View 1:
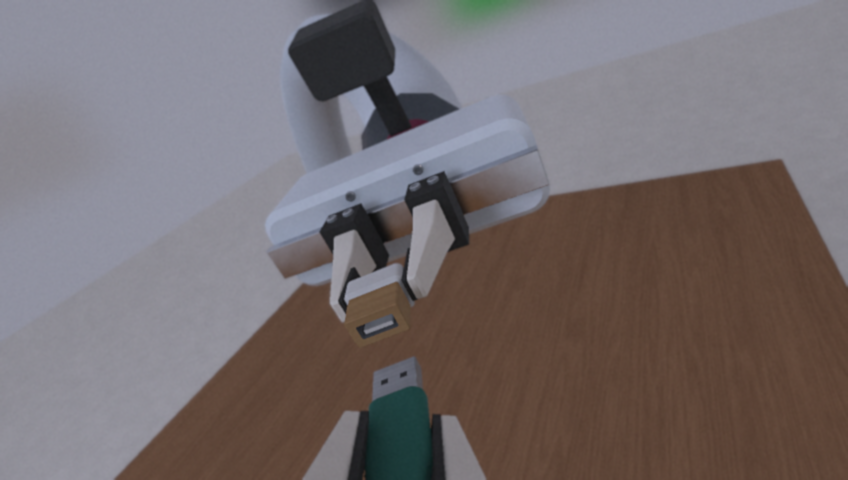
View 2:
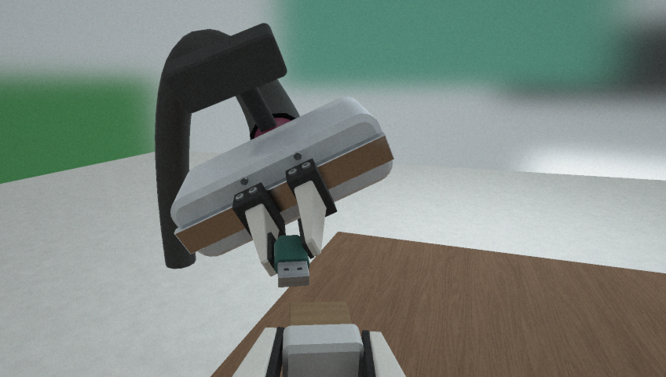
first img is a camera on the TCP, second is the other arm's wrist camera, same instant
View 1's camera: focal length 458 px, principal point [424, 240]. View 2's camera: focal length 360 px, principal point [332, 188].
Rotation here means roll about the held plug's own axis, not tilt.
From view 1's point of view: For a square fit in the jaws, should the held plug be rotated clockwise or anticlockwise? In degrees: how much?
Clockwise, 26.5°

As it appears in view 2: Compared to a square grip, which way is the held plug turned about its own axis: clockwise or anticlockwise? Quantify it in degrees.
Clockwise, 26.5°

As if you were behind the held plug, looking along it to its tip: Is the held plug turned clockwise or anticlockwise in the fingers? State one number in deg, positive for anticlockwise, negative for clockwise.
26.5
